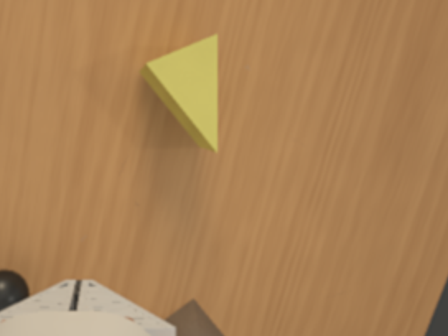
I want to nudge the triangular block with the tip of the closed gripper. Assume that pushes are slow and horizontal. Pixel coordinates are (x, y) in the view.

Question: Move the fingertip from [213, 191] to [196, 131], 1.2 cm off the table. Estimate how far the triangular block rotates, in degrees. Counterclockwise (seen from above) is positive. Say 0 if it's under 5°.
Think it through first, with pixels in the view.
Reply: In the view, it goes mostly up.
The center of mass is at [185, 87].
The push's line passes through the center of mass.
Pushing up, through the center of mass, slides it with almost no turn.
Answer: 0
